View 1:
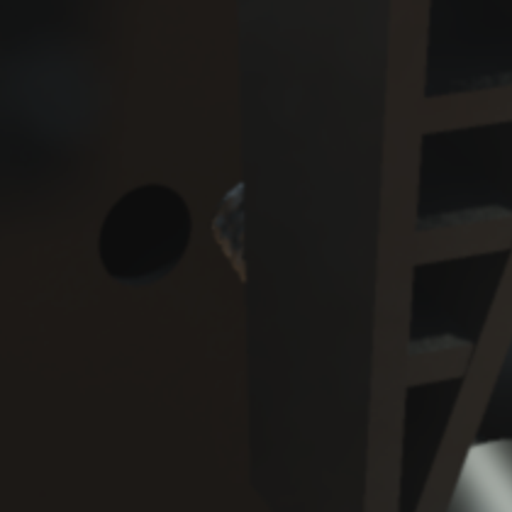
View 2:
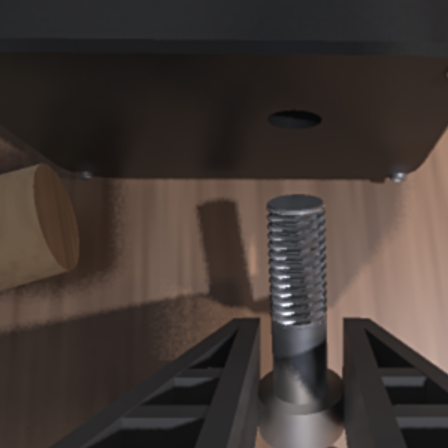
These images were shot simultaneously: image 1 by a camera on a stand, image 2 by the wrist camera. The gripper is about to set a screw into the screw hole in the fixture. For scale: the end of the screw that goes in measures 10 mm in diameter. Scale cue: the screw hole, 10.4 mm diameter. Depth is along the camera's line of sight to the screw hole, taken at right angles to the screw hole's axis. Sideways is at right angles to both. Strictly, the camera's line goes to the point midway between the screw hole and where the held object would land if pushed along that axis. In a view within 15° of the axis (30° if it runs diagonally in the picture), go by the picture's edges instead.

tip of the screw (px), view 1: (257, 202)
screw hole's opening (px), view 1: (145, 235)
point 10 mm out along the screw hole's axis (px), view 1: (201, 268)
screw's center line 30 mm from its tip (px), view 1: (429, 459)
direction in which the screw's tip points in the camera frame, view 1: [-0.37, -0.70, 0.61]
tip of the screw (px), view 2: (295, 202)
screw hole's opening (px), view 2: (294, 120)
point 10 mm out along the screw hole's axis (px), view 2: (294, 171)
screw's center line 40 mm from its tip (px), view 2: (301, 416)
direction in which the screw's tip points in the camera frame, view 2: [-0.02, -0.98, -0.20]
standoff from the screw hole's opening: 18 mm
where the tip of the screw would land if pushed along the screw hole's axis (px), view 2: (296, 102)
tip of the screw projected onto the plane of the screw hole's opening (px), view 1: (152, 146)
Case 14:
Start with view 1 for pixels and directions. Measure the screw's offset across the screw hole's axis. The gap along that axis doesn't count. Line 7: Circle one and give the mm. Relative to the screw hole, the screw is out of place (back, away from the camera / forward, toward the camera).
Forward, toward the camera, 5 mm
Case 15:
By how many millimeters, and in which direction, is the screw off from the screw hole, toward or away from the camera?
5 mm toward the camera
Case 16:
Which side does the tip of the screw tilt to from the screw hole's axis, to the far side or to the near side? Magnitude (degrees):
near side, 19 degrees
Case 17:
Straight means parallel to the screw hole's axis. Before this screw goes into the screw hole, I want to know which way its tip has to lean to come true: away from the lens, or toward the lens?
Away from the lens
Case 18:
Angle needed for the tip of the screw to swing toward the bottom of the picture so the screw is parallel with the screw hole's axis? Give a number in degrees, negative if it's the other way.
+24
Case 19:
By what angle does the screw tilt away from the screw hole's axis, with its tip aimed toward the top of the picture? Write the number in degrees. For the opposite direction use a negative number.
+24
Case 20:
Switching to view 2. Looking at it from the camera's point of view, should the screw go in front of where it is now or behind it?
behind
